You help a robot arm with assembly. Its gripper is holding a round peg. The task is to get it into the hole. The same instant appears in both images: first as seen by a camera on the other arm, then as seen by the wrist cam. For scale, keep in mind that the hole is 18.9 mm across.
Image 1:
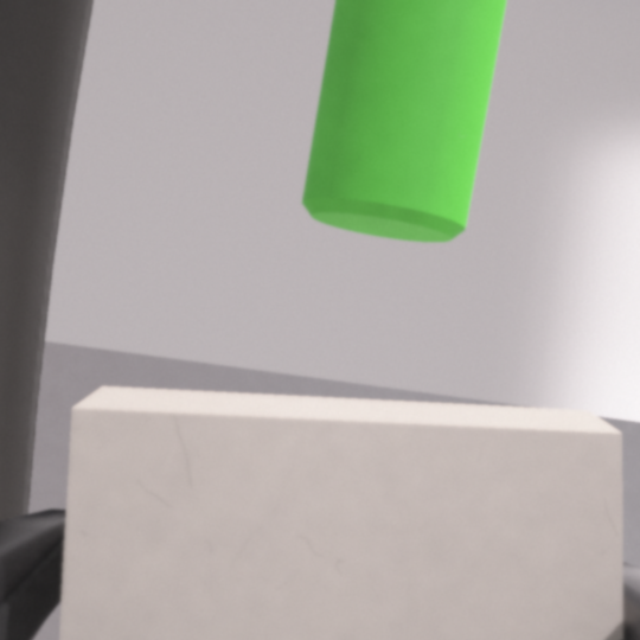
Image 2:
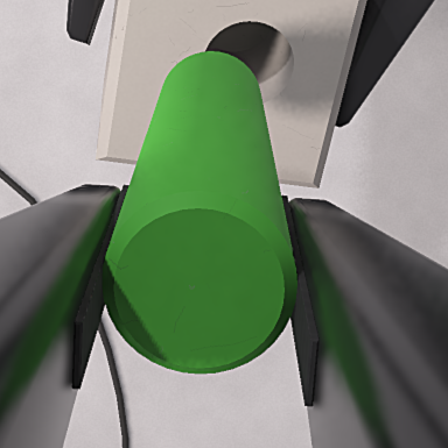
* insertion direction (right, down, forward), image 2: [-0.03, -0.41, 0.91]
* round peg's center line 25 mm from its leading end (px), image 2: (208,131)
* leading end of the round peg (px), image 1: (381,228)
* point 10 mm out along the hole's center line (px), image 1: (296,326)
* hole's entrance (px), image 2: (248,64)
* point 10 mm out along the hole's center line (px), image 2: (253,83)

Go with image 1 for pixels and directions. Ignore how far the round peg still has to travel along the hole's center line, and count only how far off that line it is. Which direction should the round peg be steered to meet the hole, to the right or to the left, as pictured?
It should be steered to the left.

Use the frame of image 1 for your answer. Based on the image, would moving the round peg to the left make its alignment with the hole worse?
No
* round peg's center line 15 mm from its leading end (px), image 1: (404,92)

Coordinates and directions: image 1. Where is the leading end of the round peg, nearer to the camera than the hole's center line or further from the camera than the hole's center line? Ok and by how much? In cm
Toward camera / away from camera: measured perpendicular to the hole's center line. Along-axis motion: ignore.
0.1 cm further

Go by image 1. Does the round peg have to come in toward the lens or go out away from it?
in

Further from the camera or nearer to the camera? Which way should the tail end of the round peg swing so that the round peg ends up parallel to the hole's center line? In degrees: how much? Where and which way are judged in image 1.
10° further

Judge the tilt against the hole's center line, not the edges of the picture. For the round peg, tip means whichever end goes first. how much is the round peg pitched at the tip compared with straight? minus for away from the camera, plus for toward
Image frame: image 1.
-10°
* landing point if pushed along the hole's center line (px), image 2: (204,57)

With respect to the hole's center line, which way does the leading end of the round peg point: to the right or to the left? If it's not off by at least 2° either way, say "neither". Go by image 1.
left
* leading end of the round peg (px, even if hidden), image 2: (210,99)
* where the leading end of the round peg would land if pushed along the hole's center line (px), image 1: (376,420)
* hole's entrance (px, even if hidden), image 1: (293,417)

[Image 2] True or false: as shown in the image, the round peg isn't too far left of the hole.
False

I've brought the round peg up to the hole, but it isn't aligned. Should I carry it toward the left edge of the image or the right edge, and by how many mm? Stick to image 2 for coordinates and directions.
The right edge, 8 mm

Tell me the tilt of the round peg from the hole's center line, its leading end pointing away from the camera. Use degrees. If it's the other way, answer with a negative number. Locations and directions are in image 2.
13
